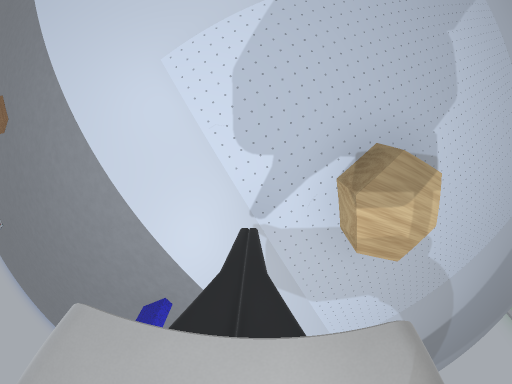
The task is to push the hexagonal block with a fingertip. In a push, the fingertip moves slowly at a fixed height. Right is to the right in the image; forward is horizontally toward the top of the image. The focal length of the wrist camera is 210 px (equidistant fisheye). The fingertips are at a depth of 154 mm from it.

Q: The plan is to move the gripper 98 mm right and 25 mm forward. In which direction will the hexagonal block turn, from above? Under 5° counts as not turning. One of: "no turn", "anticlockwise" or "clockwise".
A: no turn
